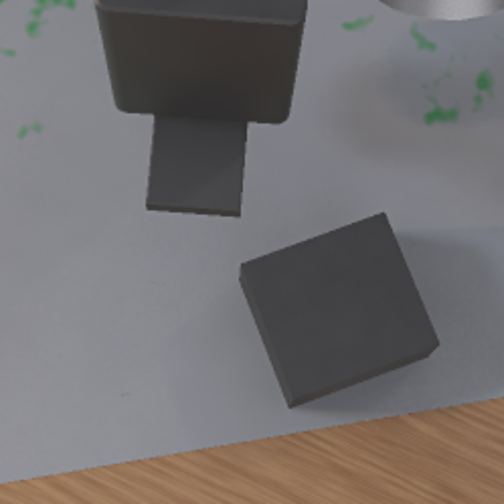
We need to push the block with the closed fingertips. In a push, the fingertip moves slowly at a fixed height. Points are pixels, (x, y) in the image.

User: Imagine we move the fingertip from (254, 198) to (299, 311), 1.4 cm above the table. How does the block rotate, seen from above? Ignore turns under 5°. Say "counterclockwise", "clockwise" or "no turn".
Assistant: counterclockwise
